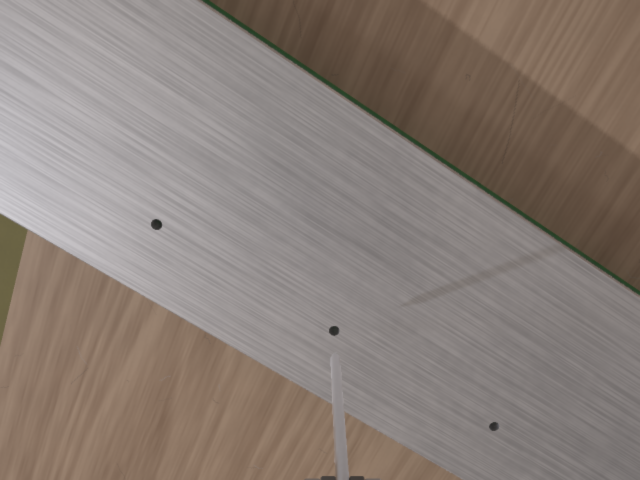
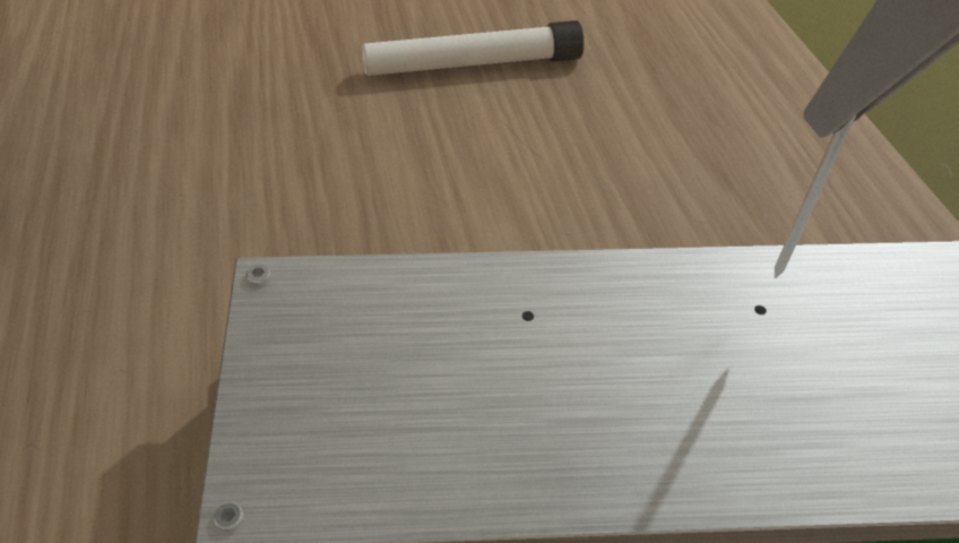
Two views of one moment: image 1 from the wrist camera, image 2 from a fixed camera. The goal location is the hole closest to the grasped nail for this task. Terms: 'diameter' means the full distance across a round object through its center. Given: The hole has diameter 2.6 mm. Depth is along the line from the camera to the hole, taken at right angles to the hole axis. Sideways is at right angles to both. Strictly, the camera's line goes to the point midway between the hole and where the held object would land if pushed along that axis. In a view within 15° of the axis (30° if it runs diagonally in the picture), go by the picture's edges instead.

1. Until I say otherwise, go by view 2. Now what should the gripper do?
It's lined up and straight, so guide it straight in.

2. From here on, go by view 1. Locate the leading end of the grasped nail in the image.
[334, 352]

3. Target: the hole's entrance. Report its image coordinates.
[334, 330]

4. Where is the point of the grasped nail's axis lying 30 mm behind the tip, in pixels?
[339, 432]

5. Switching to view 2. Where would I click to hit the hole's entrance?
[760, 310]

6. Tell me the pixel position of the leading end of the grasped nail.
[775, 278]

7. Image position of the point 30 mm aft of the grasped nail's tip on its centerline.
[822, 174]

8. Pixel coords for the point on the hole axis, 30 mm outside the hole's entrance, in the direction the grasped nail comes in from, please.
[803, 215]

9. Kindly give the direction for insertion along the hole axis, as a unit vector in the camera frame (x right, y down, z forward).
[-0.02, 0.61, 0.79]

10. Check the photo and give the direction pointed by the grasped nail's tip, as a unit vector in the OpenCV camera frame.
[-0.02, 0.61, 0.79]

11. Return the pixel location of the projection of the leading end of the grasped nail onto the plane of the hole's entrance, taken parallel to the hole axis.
[760, 309]

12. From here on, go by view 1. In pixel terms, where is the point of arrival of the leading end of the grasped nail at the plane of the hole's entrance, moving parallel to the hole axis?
[333, 330]
